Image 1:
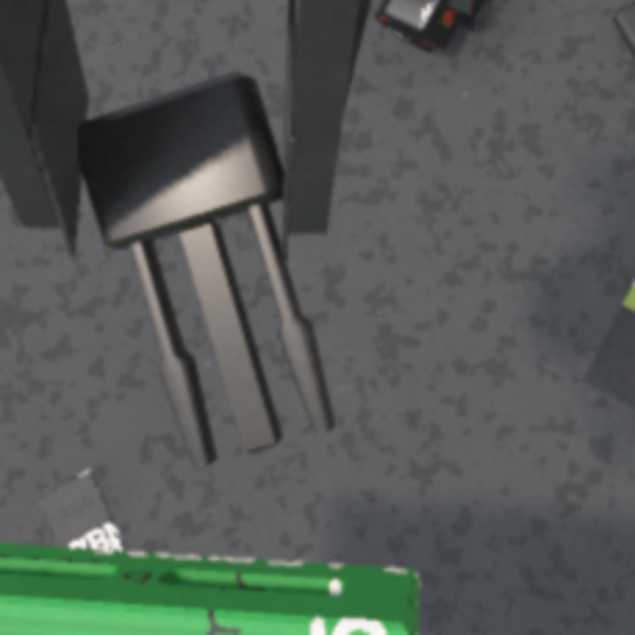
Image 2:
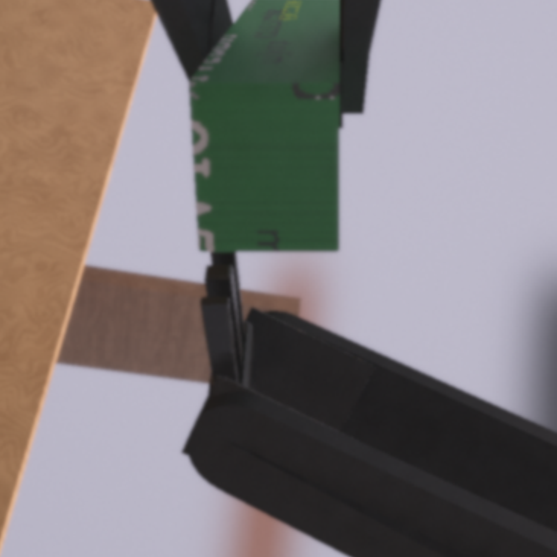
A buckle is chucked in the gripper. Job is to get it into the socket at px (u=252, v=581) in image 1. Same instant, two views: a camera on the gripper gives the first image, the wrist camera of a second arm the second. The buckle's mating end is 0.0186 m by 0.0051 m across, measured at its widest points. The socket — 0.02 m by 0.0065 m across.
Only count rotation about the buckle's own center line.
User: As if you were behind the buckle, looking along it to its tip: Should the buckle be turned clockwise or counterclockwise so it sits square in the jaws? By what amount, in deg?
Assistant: counterclockwise, 11°
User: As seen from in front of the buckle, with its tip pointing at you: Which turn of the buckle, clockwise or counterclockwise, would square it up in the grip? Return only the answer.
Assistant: clockwise
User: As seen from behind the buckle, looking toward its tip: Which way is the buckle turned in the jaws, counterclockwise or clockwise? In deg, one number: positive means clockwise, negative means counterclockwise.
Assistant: 11
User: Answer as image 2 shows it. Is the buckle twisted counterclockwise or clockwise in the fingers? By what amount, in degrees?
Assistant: counterclockwise, 11°
